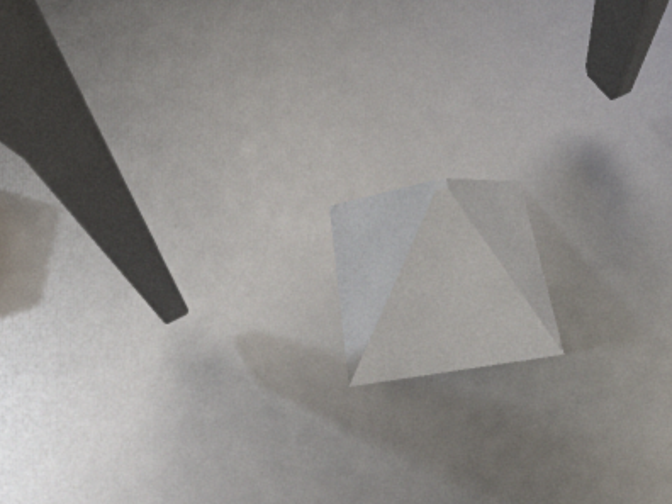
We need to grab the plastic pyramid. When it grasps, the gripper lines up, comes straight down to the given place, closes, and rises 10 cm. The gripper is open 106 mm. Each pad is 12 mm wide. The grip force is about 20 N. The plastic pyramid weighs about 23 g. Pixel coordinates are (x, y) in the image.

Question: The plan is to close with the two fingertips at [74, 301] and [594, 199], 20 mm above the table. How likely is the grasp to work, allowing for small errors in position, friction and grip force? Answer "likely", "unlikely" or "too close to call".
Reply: too close to call
